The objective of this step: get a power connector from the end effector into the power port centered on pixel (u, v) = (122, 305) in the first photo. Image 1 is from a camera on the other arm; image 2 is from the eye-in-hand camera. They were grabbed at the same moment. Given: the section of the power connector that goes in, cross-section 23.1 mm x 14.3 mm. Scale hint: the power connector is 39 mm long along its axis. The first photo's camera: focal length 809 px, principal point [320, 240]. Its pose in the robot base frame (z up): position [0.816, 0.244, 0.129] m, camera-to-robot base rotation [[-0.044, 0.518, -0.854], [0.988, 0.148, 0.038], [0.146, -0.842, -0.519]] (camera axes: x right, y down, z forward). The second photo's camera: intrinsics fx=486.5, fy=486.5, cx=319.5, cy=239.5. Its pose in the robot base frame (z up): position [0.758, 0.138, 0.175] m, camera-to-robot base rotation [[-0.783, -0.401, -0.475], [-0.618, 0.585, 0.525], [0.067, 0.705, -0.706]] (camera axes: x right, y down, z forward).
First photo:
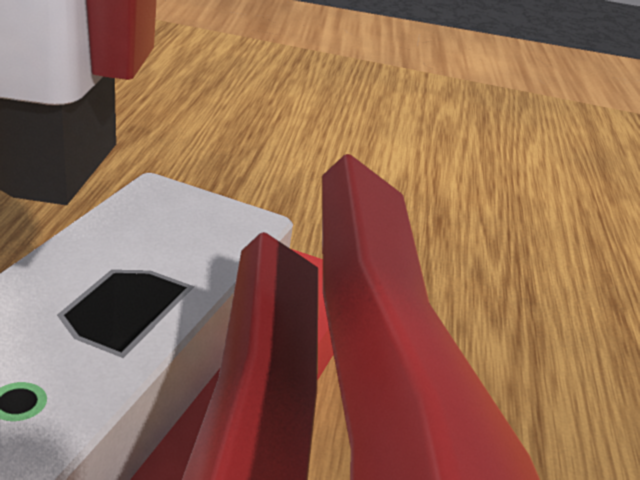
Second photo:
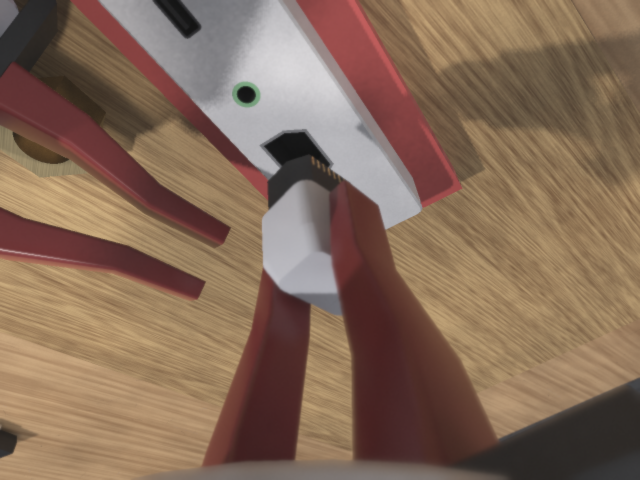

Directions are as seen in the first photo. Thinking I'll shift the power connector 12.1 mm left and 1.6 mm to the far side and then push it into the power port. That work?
Not yet. That move goes the wrong way. Roll the power connector 15° clockwise, as seen from its rear end. Shift the power connector 12.1 mm right and 1.6 mm to the far side. Then push it straight in.

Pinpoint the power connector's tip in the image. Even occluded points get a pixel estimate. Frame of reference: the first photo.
[51, 167]

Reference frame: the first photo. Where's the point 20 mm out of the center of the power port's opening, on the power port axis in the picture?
[125, 214]

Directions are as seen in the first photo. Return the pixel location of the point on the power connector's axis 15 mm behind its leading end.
[45, 80]

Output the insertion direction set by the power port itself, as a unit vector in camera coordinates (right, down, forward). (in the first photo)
[-0.15, 0.84, 0.52]

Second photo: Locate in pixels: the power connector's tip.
[314, 184]

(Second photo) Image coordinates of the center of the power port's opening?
[300, 158]

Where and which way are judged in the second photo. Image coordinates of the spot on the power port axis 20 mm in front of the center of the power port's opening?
[302, 195]

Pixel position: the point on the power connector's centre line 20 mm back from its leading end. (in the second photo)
[321, 231]

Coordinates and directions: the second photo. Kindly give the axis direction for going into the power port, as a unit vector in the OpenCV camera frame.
[-0.07, -0.70, 0.71]

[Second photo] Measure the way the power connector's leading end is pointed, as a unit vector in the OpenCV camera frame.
[-0.10, -0.69, 0.72]

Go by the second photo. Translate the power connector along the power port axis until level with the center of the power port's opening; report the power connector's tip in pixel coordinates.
[308, 129]

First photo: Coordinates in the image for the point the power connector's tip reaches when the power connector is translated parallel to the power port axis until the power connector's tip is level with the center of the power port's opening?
[55, 312]
